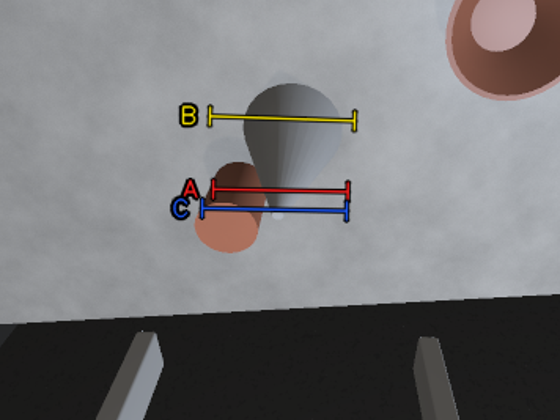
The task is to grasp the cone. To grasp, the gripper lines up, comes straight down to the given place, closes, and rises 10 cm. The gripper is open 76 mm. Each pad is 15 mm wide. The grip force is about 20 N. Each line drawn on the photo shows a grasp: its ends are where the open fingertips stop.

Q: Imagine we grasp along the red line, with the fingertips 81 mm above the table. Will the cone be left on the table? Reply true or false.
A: false
